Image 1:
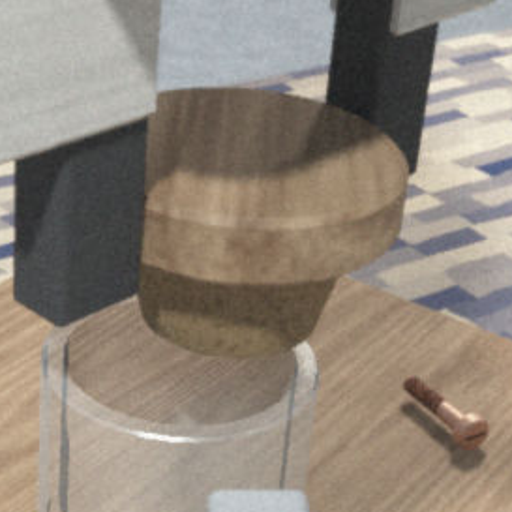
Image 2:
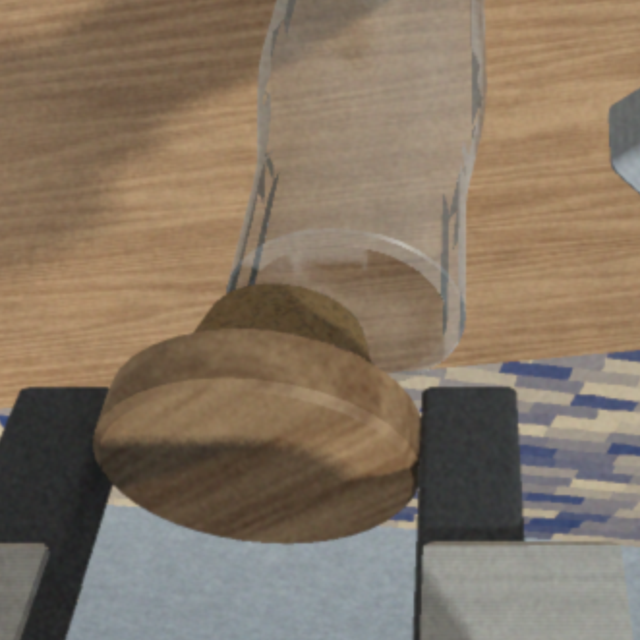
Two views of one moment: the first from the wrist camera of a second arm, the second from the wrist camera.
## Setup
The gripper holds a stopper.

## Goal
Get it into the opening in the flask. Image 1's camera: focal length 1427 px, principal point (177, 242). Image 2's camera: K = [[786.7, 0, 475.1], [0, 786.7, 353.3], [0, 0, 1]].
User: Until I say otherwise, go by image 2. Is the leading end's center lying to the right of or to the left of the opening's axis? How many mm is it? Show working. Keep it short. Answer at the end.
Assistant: Leading end at (286, 337), opening at (347, 318)
Gap along the axis ≈ 3.7 mm
Pushed straight in, it lands at (290, 318)
Its miss has a component of 56.7 px to the left
Scale that way ≈ 6.67 px/mm
Offset = 56.7 / 6.67 = 8.5 mm
=> left, 8.5 mm
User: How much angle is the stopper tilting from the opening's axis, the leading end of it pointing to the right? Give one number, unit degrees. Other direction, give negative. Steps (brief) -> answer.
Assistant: Leading end at (286, 337)
20 mm back along its center line: (266, 451)
If it were straight, that would be at (266, 451)
The difference has a component of 0.0 px to the left
At about 7.67 px/mm, that's 0.0 / 7.67 = 0.0 mm
Its rear end leans asin(0.0 / 20) = 0° that way
=> 0
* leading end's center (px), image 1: (228, 311)
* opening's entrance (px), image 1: (180, 357)
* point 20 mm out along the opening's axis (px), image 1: (191, 220)
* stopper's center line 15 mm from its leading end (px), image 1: (237, 210)
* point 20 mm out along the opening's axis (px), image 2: (334, 428)
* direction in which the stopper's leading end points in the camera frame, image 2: [-0.01, -0.78, 0.62]
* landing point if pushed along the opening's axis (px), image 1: (226, 334)
